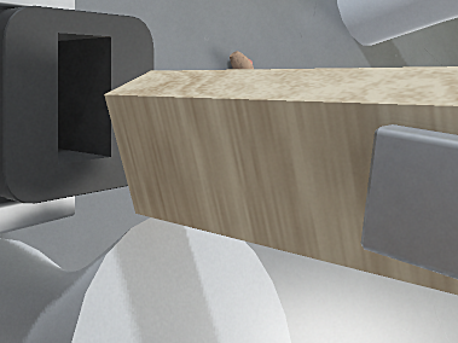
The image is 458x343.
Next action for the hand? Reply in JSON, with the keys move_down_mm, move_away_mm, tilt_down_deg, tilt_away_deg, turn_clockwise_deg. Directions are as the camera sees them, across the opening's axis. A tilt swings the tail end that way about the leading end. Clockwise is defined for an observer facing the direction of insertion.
{"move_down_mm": -9.3, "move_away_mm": -8.9, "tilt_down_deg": 0, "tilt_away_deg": 0, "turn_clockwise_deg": 20}
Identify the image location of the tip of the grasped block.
(142, 141)
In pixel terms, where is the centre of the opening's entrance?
(85, 97)
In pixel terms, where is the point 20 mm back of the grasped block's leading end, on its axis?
(213, 149)
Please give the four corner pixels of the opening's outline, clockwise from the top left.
(58, 32), (111, 36), (111, 156), (58, 164)
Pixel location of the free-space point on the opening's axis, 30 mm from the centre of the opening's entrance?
(183, 101)
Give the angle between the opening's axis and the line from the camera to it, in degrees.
41
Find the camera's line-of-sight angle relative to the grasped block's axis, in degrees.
47
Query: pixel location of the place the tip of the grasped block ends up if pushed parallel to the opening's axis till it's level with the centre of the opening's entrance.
(109, 137)
